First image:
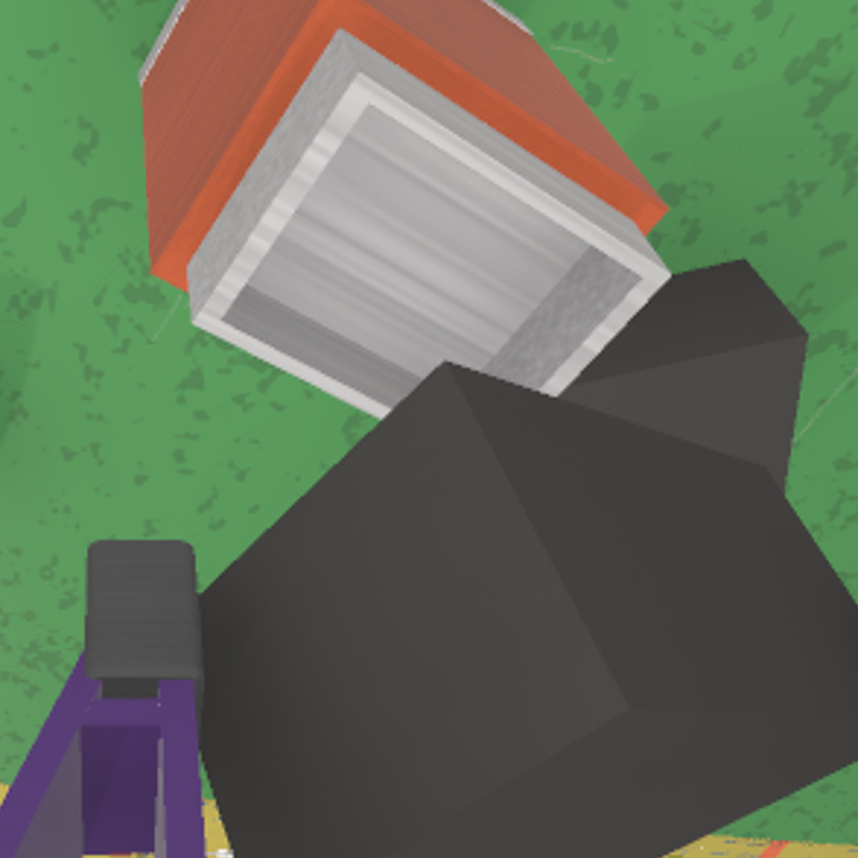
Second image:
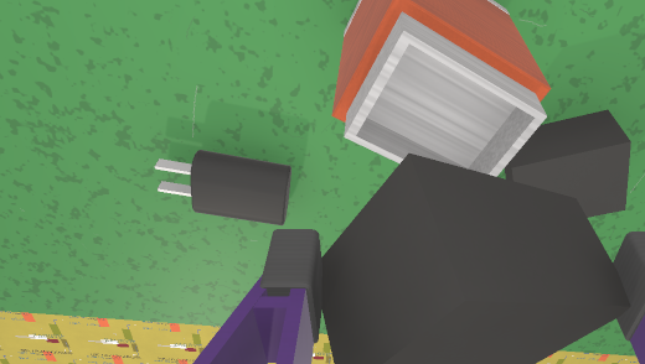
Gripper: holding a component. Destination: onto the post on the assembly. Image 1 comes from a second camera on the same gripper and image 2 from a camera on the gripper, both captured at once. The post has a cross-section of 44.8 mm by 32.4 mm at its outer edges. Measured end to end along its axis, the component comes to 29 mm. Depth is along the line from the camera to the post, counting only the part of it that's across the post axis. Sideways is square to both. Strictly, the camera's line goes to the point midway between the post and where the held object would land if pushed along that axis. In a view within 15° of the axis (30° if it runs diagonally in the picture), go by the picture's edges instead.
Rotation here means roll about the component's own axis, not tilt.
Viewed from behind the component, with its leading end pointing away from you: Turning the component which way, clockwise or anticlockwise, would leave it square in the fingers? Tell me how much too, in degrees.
anticlockwise, 32 degrees
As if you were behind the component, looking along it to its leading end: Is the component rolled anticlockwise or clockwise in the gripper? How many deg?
clockwise, 32 degrees
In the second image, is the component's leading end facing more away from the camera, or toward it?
away
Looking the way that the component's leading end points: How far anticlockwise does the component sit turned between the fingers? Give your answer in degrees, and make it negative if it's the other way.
-32
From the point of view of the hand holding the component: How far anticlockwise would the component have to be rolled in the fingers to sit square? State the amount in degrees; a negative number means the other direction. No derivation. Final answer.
32
